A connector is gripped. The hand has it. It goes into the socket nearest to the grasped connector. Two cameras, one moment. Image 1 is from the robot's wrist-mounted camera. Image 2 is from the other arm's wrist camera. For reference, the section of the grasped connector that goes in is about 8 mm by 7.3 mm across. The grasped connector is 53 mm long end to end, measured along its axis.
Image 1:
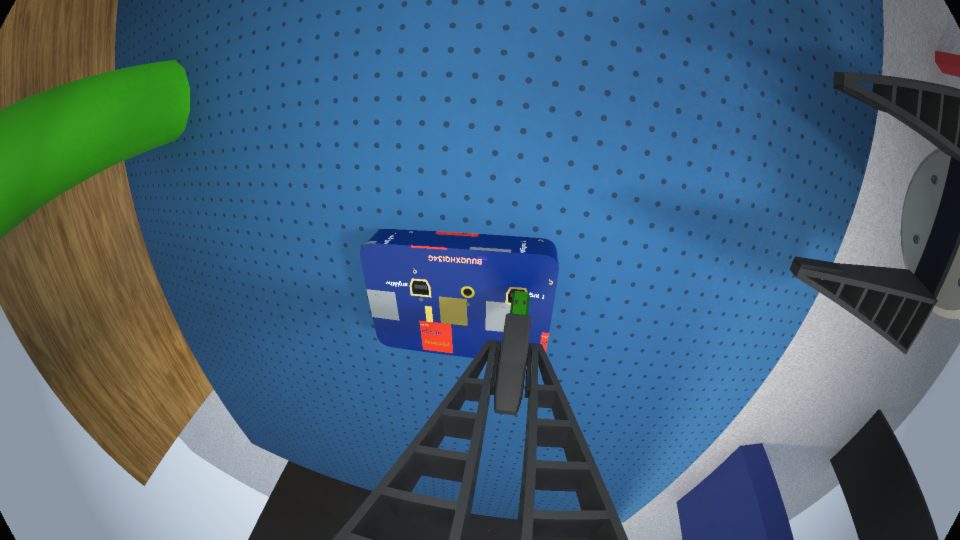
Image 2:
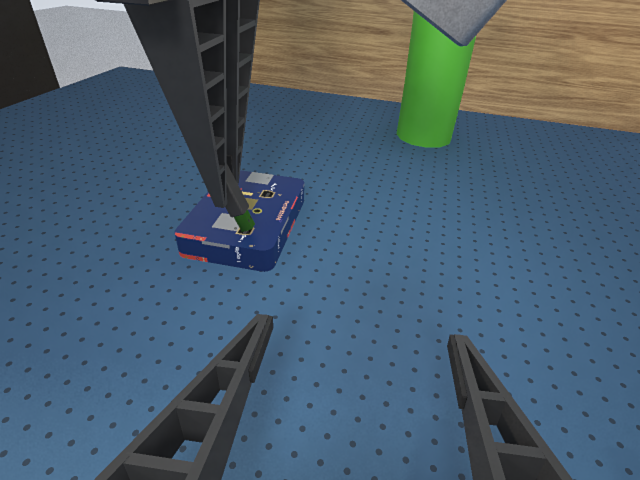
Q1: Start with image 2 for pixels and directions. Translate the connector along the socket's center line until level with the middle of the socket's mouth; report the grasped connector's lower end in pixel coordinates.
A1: x=249, y=232

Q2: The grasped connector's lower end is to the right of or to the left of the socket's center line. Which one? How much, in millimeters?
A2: Right, 2 mm

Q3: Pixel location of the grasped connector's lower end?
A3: x=249, y=227

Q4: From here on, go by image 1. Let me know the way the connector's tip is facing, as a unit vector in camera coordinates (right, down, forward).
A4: [0.16, -0.81, 0.56]

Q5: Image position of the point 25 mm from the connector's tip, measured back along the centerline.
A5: x=514, y=347

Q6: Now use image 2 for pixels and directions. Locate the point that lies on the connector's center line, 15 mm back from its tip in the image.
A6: x=238, y=207

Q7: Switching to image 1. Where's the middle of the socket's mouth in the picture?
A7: x=517, y=296

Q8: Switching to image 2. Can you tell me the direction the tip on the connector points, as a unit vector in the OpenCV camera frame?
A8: [0.37, 0.81, 0.46]

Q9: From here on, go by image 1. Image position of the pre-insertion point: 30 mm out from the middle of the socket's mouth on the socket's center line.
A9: x=513, y=339

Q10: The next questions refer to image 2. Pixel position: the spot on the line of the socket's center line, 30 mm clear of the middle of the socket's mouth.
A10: x=242, y=189

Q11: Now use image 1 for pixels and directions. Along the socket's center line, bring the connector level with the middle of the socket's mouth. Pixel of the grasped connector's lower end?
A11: x=521, y=290

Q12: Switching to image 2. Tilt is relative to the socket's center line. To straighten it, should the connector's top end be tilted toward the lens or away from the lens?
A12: Toward the lens, 12 degrees.

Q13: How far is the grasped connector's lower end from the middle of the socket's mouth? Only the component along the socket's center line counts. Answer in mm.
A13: 4 mm

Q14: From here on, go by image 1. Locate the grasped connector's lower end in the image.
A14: x=521, y=295

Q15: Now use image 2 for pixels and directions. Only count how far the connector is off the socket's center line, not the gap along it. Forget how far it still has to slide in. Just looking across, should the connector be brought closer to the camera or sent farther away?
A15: farther away

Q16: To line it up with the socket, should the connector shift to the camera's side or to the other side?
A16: the other side

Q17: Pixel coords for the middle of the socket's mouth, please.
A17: x=245, y=230

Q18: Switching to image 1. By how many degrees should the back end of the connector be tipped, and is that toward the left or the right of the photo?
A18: 2°, toward the right.

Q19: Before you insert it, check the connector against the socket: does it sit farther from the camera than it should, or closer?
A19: Closer
